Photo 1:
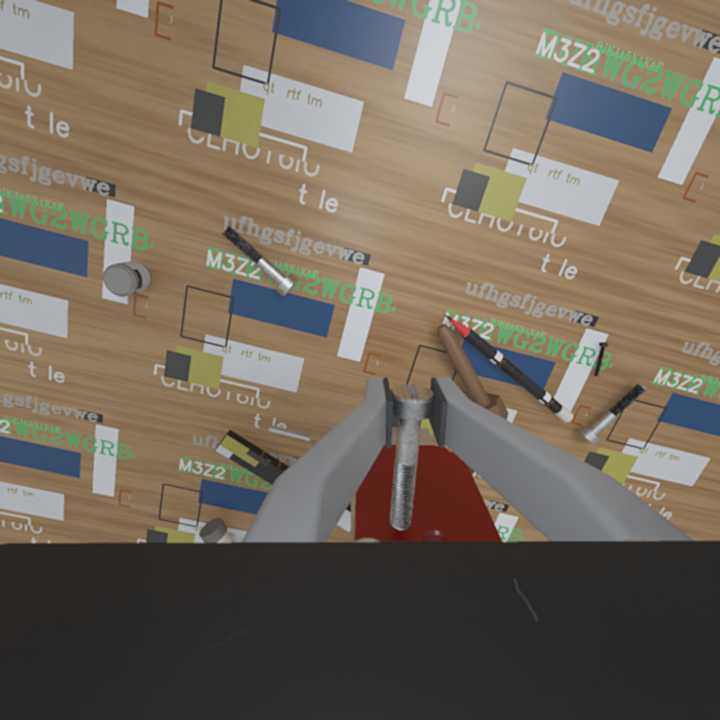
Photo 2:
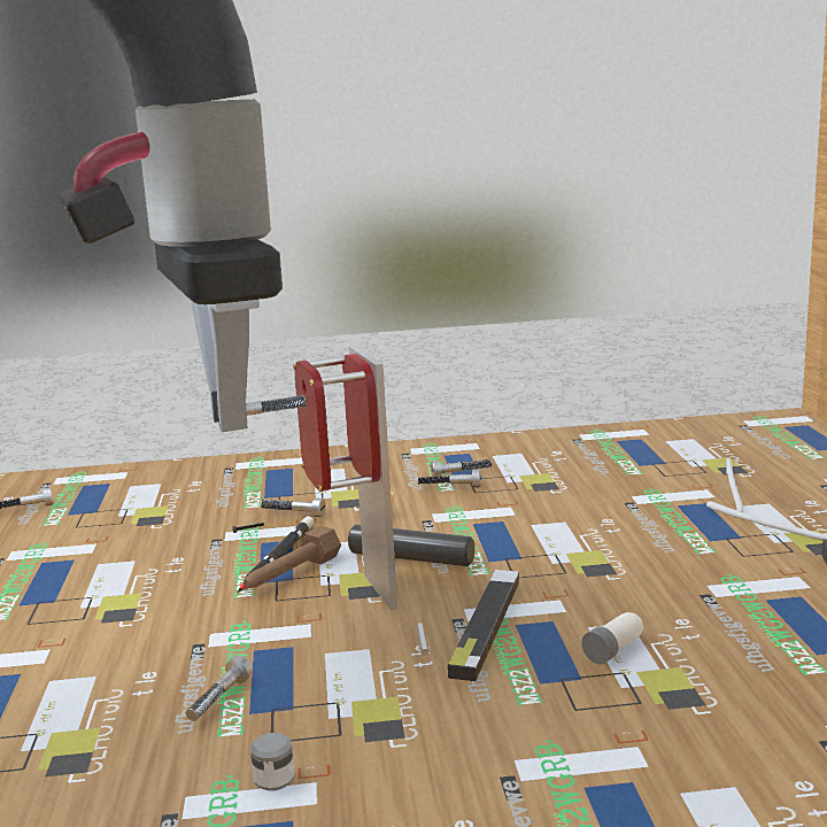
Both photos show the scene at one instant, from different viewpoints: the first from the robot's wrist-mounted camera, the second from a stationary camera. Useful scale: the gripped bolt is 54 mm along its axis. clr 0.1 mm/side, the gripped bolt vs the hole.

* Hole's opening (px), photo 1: (436, 540)
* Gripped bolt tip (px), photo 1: (400, 522)
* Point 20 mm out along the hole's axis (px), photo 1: (440, 495)
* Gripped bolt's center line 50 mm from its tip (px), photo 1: (411, 401)
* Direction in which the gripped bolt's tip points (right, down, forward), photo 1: [-0.04, 0.95, 0.32]
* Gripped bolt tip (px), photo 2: (304, 400)
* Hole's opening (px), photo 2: (303, 387)
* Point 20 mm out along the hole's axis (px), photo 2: (273, 391)
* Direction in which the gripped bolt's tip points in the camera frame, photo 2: [0.95, -0.15, 0.29]
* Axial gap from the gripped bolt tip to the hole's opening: 3 mm
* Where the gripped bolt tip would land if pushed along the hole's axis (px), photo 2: (309, 400)
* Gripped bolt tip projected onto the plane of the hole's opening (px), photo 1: (399, 529)
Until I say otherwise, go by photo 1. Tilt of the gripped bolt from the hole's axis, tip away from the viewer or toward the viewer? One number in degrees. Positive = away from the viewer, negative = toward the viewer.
-1
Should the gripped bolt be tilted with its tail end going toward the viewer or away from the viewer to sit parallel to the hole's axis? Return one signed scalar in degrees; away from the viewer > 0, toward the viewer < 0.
-1
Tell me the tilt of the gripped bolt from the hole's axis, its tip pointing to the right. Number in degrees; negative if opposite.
-1
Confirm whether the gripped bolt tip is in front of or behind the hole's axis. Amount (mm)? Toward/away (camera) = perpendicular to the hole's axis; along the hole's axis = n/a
Behind, 2 mm
